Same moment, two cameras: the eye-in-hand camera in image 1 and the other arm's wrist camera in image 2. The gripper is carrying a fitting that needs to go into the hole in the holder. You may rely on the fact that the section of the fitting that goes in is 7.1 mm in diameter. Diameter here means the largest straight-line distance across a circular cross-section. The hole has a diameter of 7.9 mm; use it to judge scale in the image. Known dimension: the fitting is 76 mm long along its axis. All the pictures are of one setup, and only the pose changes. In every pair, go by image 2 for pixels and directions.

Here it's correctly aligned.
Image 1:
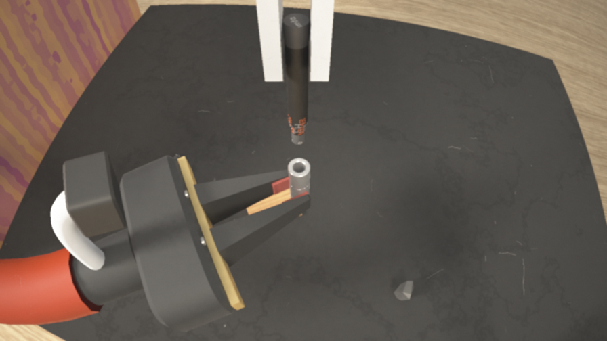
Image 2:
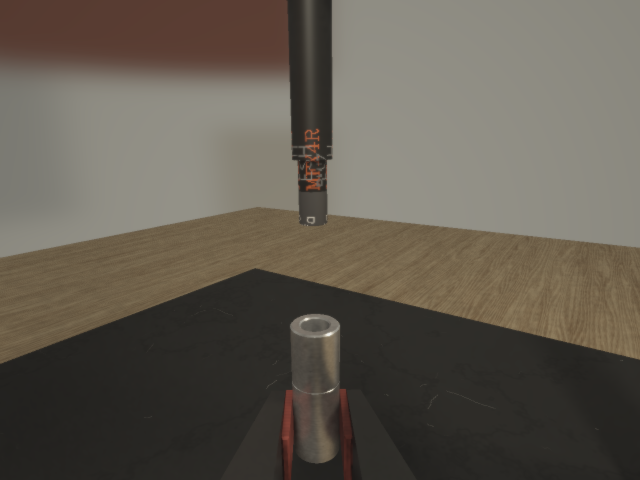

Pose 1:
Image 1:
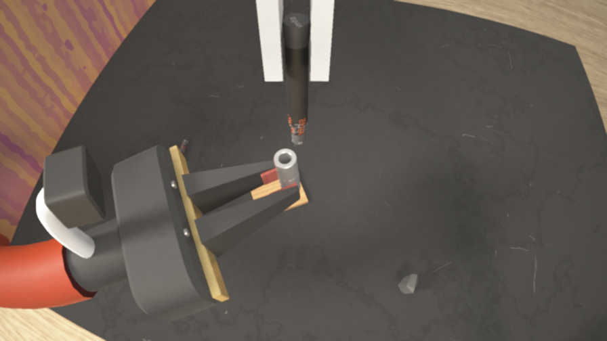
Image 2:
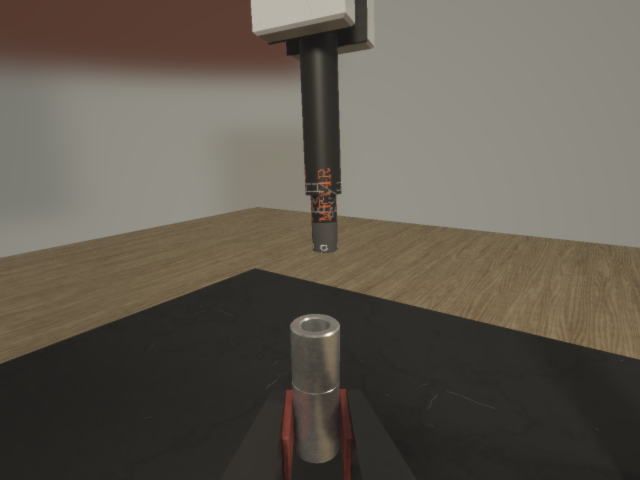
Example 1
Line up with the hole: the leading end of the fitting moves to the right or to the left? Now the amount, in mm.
3.1 mm left

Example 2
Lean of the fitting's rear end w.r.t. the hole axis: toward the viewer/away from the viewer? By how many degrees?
4° away

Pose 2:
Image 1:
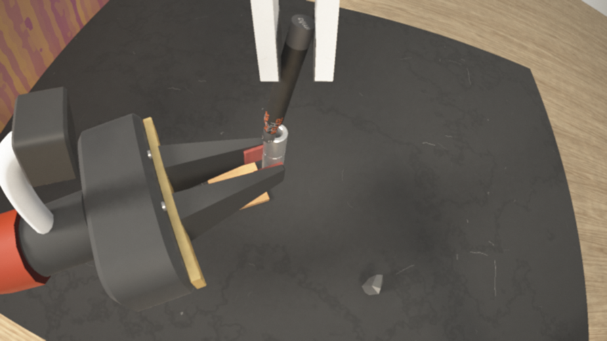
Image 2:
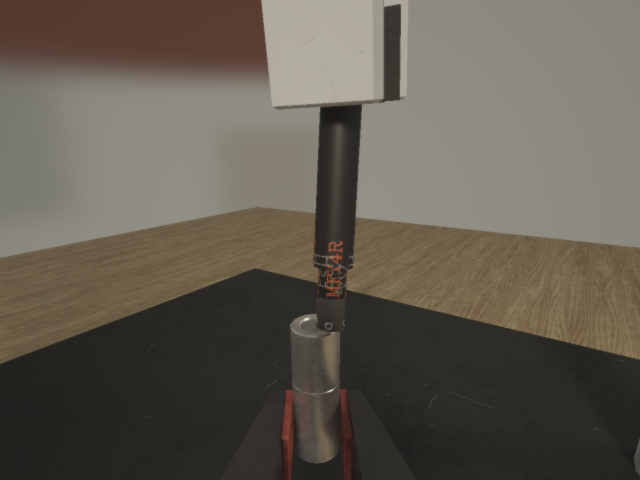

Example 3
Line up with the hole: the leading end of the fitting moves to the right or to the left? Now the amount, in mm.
3.9 mm left

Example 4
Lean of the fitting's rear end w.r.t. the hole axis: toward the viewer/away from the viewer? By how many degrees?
7° away

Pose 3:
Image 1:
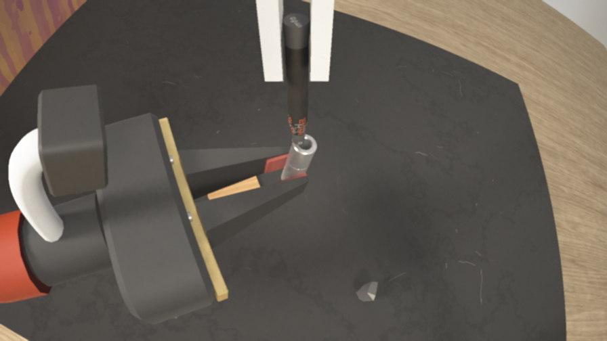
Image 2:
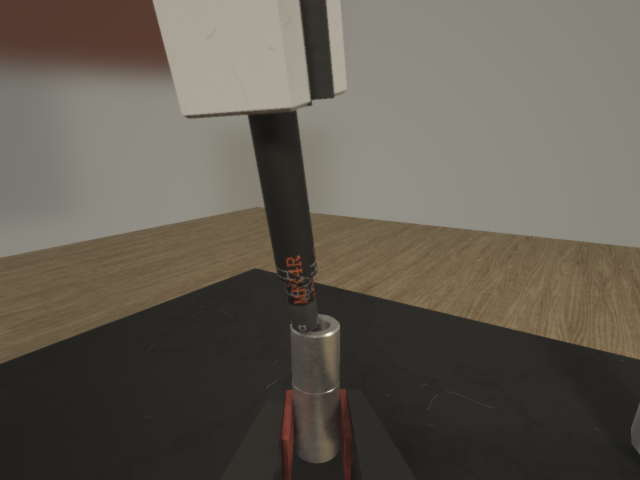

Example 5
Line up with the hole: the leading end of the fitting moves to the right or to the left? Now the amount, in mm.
2.5 mm right

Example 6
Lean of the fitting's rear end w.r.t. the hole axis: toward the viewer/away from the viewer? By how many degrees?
11° toward

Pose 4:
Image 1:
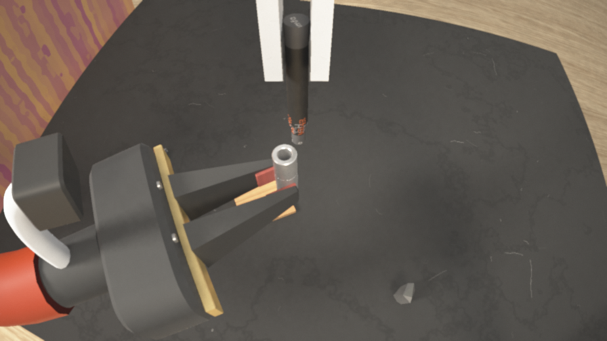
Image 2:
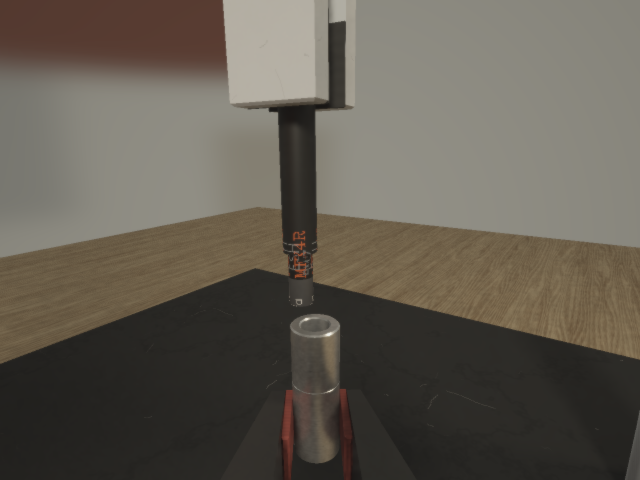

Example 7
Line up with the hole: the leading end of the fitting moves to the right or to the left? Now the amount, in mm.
3.7 mm right

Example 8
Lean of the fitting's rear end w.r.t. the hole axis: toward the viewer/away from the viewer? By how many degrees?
0°
